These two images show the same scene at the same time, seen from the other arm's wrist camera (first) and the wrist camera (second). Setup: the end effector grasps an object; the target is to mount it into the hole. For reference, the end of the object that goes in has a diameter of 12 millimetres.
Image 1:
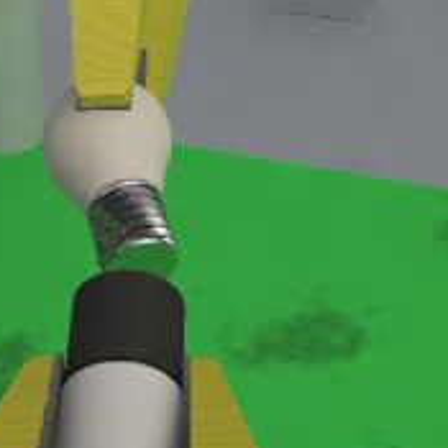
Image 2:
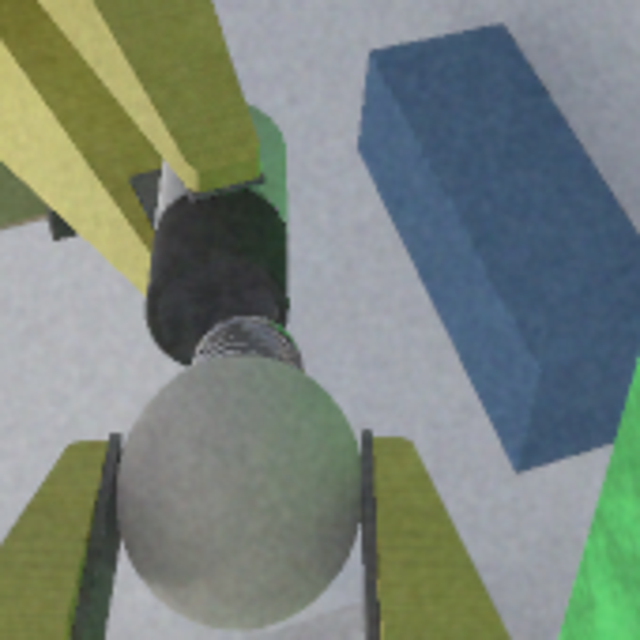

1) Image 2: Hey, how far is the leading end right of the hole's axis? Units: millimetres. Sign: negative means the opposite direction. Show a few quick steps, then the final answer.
Leading end at (247, 370), hole at (217, 313)
Gap along the axis ≈ 8.2 mm
Pushed straight in, it lands at (248, 320)
Its miss has a component of 31.9 px right
Scale that way ≈ 9.27 px/mm
Offset = 31.9 / 9.27 = 3.4 mm
So: 3.4
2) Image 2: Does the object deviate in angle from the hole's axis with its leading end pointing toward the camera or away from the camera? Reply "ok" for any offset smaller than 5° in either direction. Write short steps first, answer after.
If it were straight, the object would be seen about 38° from end-on
It's seen about 22° from end-on
Its rear end leans 38 - 22 = 16° toward the camera, so its leading end points away from the camera
So: Away
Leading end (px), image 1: (140, 268)
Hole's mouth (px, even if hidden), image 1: (129, 302)
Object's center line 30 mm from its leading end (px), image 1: (101, 122)
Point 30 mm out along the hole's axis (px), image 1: (140, 140)
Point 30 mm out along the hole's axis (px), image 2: (206, 522)
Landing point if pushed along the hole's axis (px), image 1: (137, 317)
